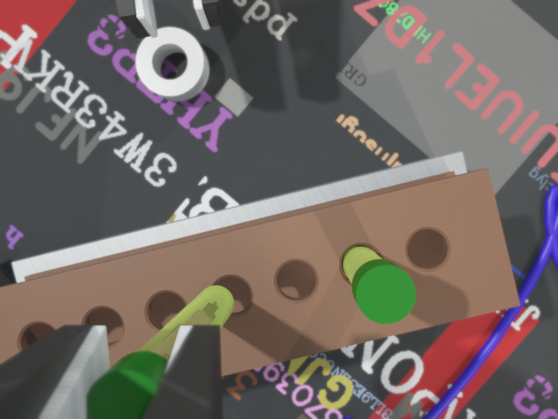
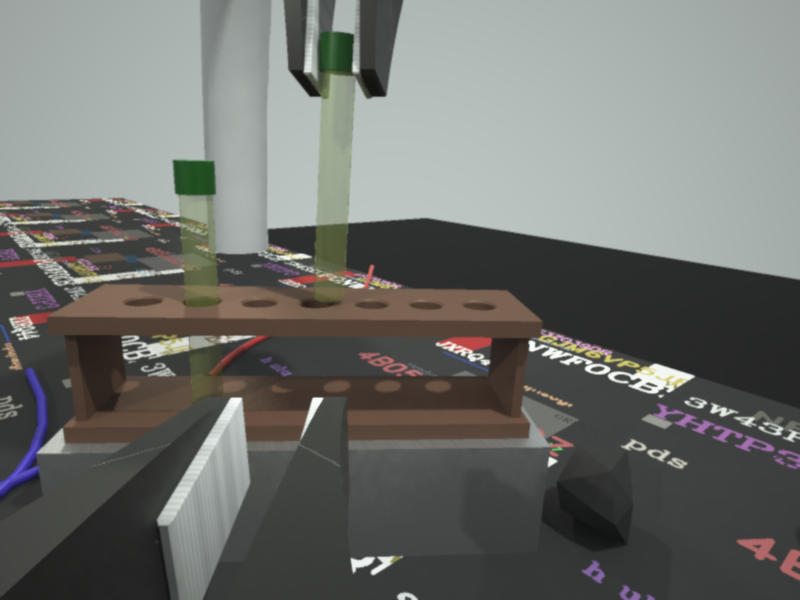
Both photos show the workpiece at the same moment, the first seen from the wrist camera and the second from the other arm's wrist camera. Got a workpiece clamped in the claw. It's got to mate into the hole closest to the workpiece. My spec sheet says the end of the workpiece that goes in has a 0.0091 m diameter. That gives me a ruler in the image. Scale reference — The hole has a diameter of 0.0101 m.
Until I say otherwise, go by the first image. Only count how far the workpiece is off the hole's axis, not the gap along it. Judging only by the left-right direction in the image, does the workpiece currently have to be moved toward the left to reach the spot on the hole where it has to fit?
No
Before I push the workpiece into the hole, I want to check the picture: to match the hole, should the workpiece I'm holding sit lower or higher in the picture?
higher
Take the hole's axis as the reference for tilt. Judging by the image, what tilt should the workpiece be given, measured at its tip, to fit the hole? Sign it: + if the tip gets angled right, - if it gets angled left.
-2.2°
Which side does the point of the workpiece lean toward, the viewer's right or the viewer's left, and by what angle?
The viewer's right, 2.2°
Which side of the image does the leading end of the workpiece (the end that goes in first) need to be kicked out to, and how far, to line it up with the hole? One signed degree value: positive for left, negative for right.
2.2°
